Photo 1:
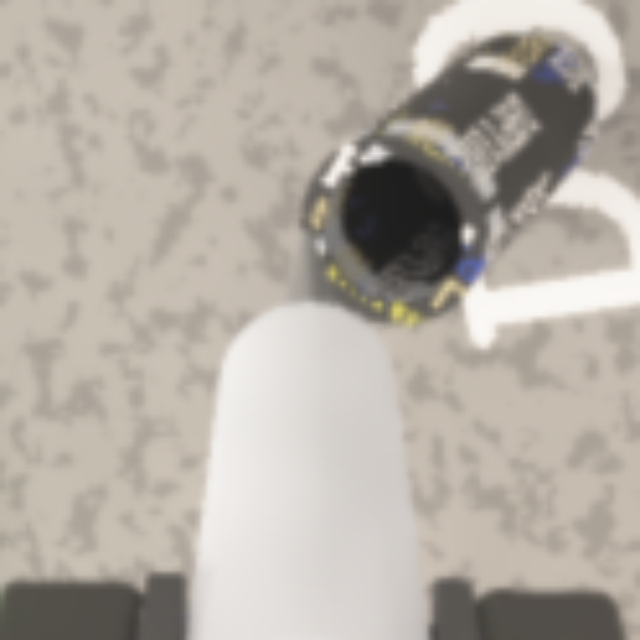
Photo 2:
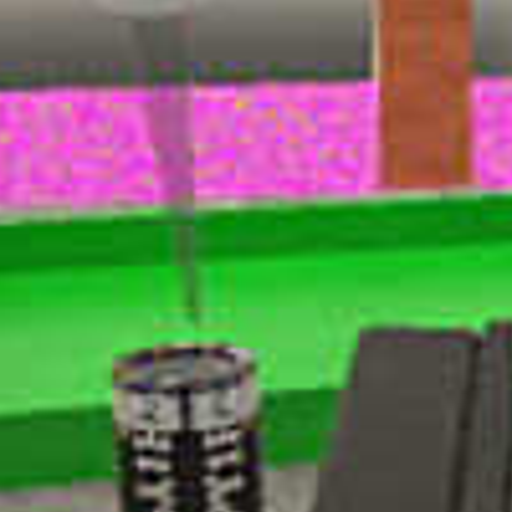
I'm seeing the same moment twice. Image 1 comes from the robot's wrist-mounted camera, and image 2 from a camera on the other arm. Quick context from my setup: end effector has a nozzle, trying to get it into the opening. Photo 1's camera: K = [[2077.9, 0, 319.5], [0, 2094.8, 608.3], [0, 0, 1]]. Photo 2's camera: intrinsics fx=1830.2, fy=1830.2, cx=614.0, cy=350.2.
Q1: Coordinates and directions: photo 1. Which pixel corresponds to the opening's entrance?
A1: [392, 232]

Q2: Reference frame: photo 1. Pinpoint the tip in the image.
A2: [308, 238]

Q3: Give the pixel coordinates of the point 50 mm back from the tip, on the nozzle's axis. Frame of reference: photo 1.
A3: [308, 380]

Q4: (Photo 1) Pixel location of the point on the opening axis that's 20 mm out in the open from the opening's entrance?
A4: [334, 286]

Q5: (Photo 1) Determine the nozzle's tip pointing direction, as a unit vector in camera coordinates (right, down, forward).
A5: [-0.01, -0.40, 0.92]

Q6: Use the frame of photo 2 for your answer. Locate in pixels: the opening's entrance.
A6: [183, 363]

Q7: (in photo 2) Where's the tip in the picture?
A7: [194, 320]

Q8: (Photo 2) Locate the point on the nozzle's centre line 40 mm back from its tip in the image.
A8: [164, 74]

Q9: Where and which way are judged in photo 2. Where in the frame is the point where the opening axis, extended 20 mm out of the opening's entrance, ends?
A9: [173, 226]

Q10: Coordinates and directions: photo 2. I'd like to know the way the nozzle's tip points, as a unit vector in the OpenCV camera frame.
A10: [-0.04, 0.80, 0.59]

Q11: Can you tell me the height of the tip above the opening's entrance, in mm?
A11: 3.9 mm

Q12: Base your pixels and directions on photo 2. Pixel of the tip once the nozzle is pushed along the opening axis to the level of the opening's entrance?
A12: [195, 346]

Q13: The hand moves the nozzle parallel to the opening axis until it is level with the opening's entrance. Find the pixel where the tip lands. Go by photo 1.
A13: [319, 228]

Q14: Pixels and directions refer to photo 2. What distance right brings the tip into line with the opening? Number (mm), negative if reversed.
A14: -2.0

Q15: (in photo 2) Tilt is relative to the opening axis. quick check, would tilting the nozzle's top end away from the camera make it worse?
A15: no

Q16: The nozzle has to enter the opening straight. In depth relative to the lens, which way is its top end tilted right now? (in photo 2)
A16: Toward the lens

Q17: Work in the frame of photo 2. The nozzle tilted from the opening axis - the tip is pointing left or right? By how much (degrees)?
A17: Right, 3 degrees

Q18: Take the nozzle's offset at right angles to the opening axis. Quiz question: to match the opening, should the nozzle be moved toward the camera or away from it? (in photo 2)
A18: Toward it

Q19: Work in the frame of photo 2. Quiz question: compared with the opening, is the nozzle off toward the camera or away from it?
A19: Away from it
